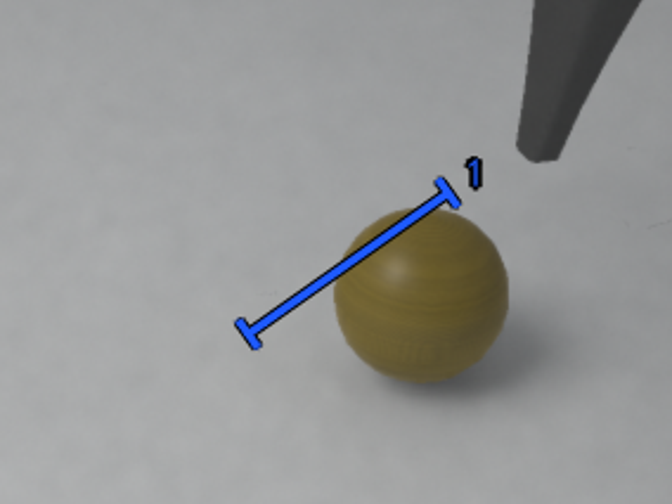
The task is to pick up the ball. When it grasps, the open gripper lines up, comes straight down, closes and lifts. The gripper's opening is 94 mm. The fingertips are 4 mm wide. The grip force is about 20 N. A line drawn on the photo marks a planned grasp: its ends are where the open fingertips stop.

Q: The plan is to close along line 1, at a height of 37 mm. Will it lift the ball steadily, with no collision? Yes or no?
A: No
